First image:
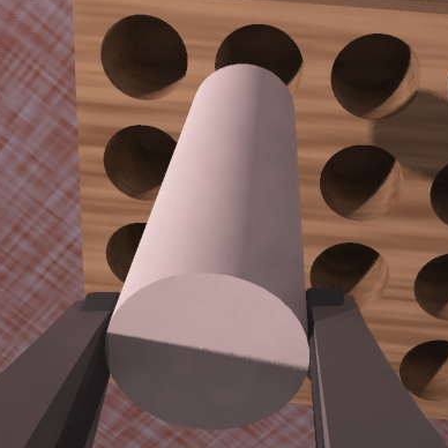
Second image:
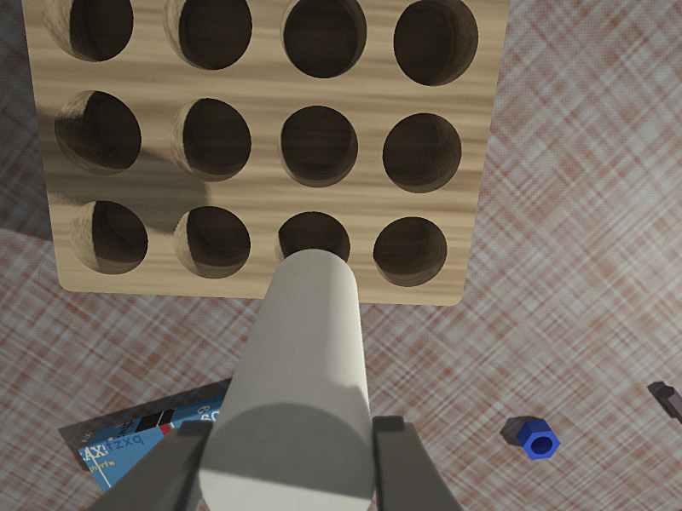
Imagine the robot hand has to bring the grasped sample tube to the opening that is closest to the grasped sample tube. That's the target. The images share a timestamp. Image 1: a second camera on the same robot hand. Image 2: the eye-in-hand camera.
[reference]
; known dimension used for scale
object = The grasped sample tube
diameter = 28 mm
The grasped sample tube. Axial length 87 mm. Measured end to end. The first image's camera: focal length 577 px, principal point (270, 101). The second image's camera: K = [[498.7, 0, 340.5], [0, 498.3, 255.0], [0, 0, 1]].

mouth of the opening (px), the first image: (259, 68)
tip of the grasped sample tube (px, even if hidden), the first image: (244, 110)
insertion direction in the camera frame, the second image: [-0.05, -0.34, 0.94]
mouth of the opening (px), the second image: (312, 248)
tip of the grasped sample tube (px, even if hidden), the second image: (314, 289)
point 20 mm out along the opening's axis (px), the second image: (312, 265)
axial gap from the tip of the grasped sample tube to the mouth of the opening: 43.6 mm
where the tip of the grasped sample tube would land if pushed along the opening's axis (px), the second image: (313, 246)
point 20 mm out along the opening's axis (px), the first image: (253, 84)
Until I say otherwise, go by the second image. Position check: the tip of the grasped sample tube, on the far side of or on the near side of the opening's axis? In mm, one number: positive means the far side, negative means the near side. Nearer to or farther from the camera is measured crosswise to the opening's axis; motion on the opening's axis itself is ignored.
-0.7
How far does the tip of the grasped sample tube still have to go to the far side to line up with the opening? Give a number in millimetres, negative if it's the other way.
0.7
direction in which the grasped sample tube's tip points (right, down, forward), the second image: [0.00, -0.28, 0.96]
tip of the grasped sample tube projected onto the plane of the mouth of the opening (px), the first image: (257, 69)
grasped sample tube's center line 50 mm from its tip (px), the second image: (303, 364)
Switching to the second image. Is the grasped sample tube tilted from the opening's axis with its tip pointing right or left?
right
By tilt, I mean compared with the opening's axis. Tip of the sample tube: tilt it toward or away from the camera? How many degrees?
Toward, 3°
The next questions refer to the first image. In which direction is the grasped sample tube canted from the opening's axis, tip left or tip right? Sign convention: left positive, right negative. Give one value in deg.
4
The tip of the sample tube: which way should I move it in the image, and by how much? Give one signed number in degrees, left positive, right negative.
-4°
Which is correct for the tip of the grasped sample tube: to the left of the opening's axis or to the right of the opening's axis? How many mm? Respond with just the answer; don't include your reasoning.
left, 0.2 mm
